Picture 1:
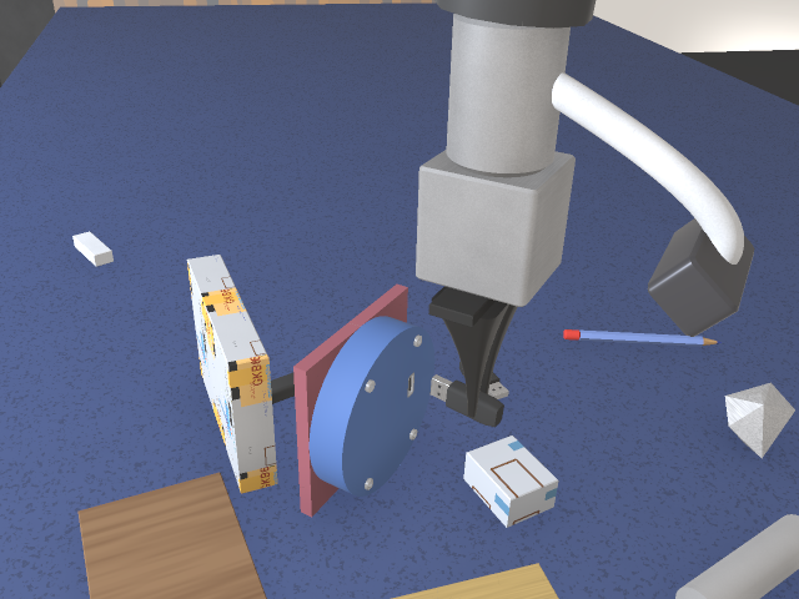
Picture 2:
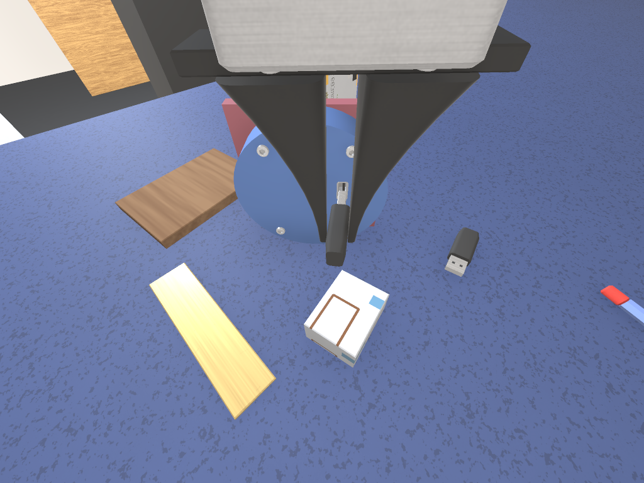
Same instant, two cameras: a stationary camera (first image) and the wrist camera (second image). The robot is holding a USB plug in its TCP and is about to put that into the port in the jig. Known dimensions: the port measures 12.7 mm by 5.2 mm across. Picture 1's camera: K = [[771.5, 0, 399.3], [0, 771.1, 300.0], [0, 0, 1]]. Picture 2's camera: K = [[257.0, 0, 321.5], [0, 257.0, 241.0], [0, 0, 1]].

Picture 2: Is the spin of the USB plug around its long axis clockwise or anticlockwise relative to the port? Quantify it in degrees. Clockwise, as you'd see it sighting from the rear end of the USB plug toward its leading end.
0 degrees
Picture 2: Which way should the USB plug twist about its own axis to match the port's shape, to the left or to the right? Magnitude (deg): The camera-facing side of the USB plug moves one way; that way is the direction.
0 degrees
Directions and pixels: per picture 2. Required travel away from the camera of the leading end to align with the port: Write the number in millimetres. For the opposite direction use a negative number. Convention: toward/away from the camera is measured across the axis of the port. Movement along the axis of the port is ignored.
6
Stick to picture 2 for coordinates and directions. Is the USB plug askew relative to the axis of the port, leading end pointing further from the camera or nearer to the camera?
nearer
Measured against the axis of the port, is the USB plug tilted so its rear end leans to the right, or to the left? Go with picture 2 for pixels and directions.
left
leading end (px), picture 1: (432, 384)
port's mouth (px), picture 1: (411, 385)
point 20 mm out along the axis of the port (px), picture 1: (441, 396)
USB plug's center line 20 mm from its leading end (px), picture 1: (463, 398)
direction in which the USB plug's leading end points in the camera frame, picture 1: [-0.81, -0.34, 0.47]
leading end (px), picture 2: (342, 198)
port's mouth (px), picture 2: (342, 191)
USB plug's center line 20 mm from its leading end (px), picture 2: (339, 223)
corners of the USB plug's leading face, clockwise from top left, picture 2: (338, 190), (346, 190), (345, 205), (338, 205)
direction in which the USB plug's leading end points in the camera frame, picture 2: [0.14, -0.79, 0.59]
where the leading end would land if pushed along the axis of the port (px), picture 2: (342, 183)
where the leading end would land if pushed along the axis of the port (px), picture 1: (411, 376)
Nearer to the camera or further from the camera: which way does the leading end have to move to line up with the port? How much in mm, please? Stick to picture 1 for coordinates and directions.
4 mm further
